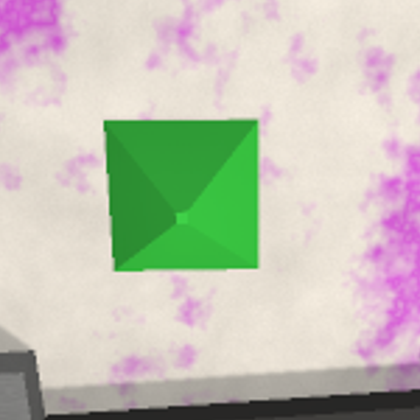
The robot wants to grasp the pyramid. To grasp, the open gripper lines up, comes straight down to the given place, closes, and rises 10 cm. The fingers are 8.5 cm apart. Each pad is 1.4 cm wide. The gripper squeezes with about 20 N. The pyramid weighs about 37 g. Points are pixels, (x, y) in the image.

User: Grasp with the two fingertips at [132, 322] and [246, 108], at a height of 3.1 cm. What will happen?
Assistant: It slips out of the fingers as they lift.
